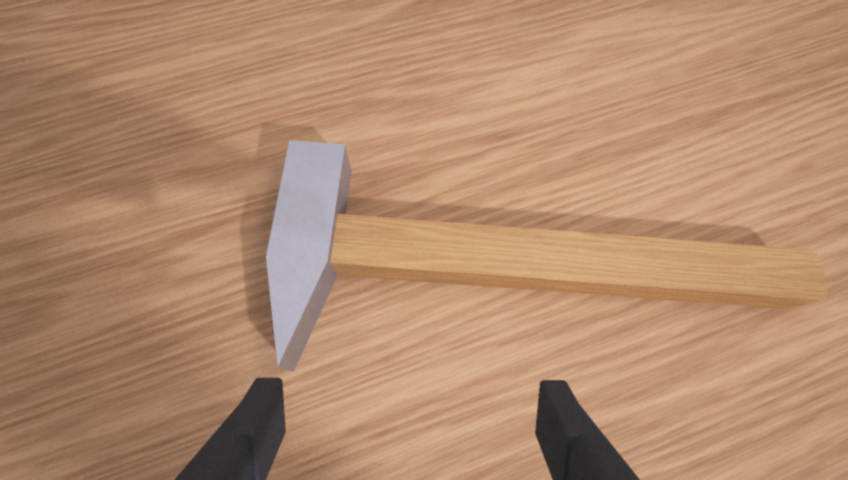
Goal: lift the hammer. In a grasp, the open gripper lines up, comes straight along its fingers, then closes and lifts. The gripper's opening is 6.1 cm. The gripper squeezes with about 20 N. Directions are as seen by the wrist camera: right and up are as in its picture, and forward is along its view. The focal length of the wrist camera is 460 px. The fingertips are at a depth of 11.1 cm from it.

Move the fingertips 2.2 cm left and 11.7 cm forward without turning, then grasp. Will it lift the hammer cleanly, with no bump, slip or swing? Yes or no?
No

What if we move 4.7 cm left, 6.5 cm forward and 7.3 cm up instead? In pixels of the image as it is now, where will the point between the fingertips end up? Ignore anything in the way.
[294, 154]

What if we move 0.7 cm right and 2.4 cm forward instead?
[438, 377]

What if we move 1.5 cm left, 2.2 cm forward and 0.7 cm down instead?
[362, 402]

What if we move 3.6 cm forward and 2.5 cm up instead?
[414, 287]

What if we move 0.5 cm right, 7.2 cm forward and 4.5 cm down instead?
[429, 453]

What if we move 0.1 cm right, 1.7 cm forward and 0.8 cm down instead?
[417, 414]

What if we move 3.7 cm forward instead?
[414, 365]
